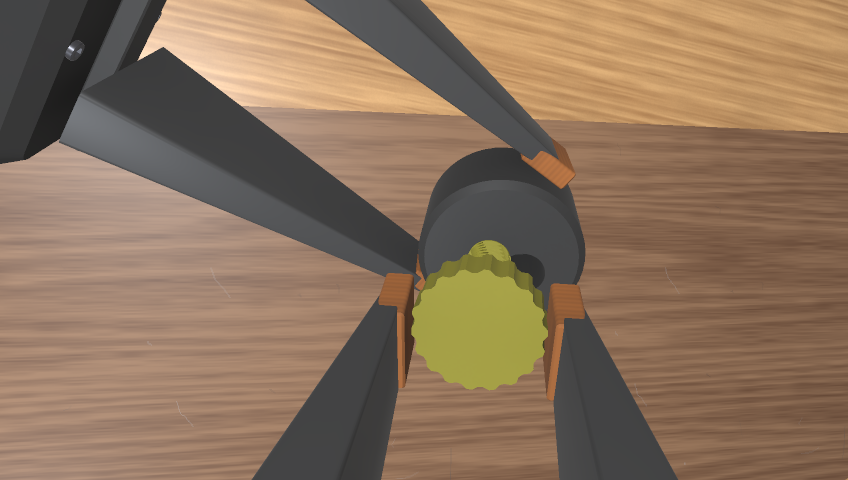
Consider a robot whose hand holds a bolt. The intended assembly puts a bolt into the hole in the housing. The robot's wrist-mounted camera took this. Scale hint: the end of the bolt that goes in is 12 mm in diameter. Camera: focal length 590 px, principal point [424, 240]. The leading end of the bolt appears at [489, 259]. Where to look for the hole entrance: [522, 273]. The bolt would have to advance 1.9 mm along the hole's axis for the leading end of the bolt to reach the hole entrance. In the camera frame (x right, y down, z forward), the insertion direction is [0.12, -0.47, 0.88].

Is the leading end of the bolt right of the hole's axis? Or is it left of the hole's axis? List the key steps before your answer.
Tip at [489, 259], hole at [522, 273]
Gap along the axis ≈ 1.9 mm
Pushed straight in, it lands at [489, 255]
Its miss has a component of 32.6 px left
Scale that way ≈ 3.68 px/mm
Offset = 32.6 / 3.68 = 8.9 mm
Answer: Left
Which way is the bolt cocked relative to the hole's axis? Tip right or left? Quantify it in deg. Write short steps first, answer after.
Tip at [489, 259]
30 mm back along its center line: [481, 311]
If it were straight, that would be at [486, 325]
The difference has a component of 5.2 px left
At about 4.47 px/mm, that's 5.2 / 4.47 = 1.2 mm
Its back end leans asin(1.2 / 30) = 2° that way, so its tip points right
Answer: Right, 2°
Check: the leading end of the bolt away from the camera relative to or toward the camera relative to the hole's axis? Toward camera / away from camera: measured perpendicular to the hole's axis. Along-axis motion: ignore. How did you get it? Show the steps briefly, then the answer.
Tip at [489, 259], hole at [522, 273]
Gap along the axis ≈ 1.9 mm
Pushed straight in, it lands at [489, 255]
Its miss has a component of 17.7 px toward the camera
Scale that way ≈ 3.15 px/mm
Offset = 17.7 / 3.15 = 5.6 mm
Answer: Toward
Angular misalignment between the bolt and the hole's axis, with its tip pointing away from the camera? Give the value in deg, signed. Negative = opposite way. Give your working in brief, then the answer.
If it were straight, the bolt would be seen about 30° from end-on
It's seen about 23° from end-on
Its back end leans 30 - 23 = 7° toward the camera, so its tip points away from the camera
Answer: 7
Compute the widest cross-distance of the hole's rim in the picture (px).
46 px
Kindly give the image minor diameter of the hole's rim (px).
38 px
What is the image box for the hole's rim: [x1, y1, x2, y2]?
[499, 253, 545, 292]
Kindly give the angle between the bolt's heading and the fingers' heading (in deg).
7°
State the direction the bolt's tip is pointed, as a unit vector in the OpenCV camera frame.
[0.16, -0.36, 0.92]
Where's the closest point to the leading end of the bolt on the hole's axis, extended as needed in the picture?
[522, 277]
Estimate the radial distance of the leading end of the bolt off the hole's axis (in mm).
10.5 mm
